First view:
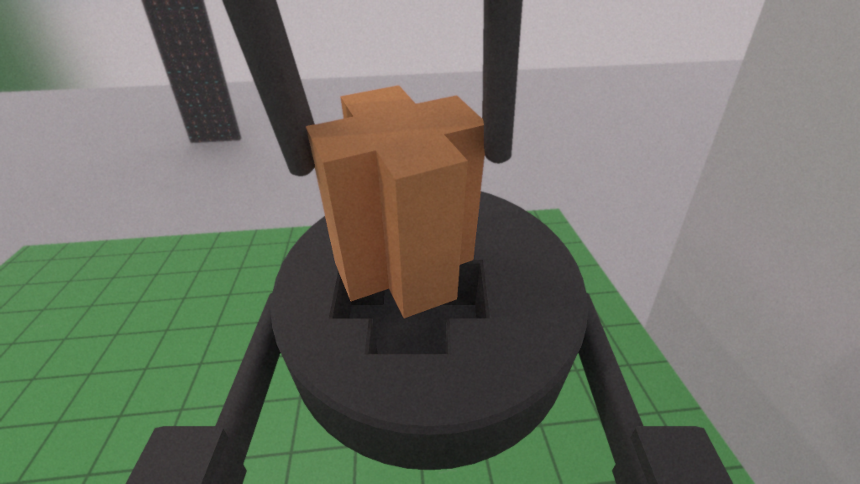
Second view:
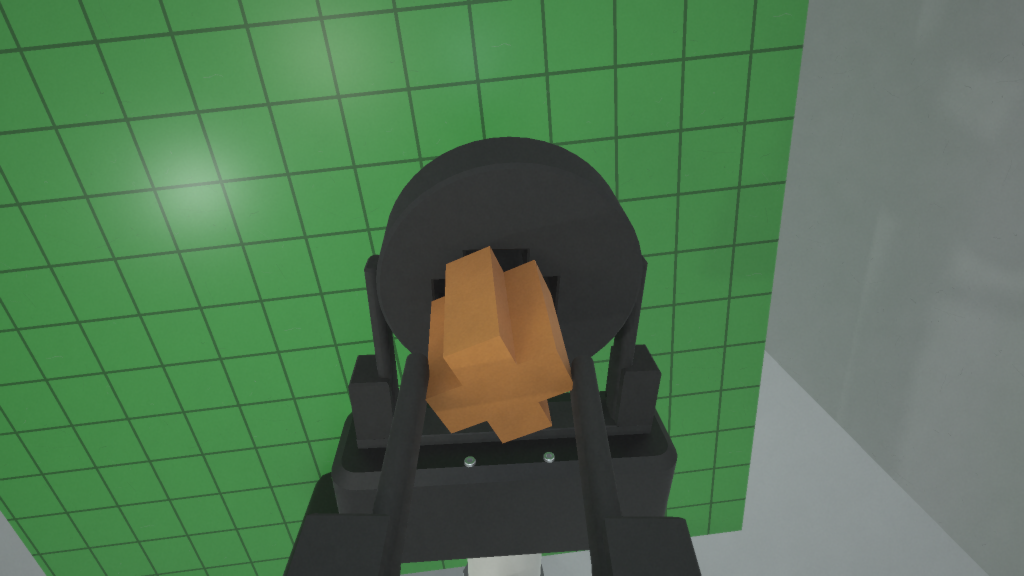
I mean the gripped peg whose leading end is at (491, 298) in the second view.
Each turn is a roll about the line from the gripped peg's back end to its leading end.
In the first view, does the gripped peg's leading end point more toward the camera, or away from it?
away
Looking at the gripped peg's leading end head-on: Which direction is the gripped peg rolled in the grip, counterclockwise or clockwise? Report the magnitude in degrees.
24° clockwise
